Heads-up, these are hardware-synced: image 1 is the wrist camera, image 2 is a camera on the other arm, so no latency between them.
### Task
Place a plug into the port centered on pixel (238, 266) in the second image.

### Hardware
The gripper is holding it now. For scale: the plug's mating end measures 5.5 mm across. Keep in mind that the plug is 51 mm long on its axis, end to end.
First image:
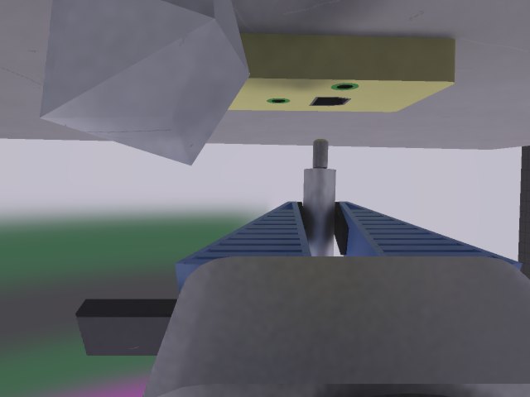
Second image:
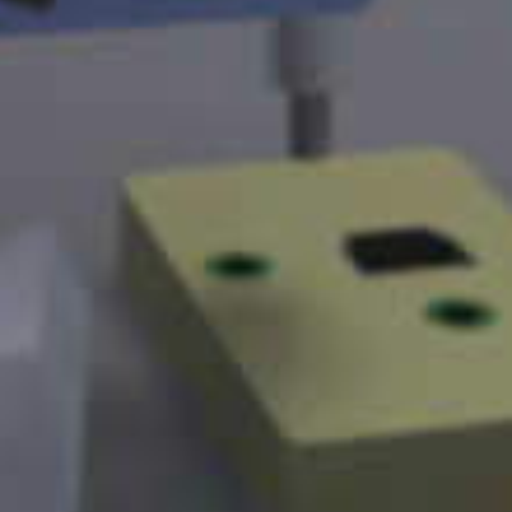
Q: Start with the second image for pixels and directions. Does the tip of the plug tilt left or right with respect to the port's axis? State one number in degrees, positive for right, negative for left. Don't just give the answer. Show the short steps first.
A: Tip at (308, 157)
10 mm back along its center line: (310, 84)
If it were straight, that would be at (312, 83)
The difference has a component of 2.6 px left
At about 7.89 px/mm, that's 2.6 / 7.89 = 0.3 mm
Its back end leans asin(0.3 / 10) = 2° that way, so its tip points right
So: 2
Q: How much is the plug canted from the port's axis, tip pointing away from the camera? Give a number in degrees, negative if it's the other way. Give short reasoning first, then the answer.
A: If it were straight, the plug would be seen about 69° from end-on
It's seen about 66° from end-on
Its back end leans 69 - 66 = 3° towards the camera, so its tip points away from the camera
So: 3
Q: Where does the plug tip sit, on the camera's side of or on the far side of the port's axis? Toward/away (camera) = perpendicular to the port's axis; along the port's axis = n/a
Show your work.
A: The second image: tip at (308, 157), port at (238, 266)
The first image: tip at (320, 139), port at (344, 86)
Let g be the gap along the axis, d the offset away from the second image's camera, and s the offset to the right in the second image
s ≈ 8.6 mm
In the second image it looks 14.2 mm out along the axis: 0.91 g + 0.41 d - 0.01 s = 14.2
In the first image it looks -8.4 mm across the axis (right is positive): 0.84 d - 0.54 s = -8.4
Solving: g = 17.7 mm, d = -4.5 mm
So: Camera's side
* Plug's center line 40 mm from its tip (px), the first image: (317, 248)
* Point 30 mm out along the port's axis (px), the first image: (343, 173)
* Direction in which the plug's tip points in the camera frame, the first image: [0.03, -1.00, 0.00]
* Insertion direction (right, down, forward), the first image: [0.00, -1.00, -0.05]
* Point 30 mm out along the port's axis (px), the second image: (246, 52)
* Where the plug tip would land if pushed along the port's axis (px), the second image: (302, 282)
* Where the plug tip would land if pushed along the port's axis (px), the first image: (321, 91)
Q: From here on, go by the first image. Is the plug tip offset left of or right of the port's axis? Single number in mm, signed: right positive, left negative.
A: -8.3
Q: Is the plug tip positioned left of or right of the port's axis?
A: Left
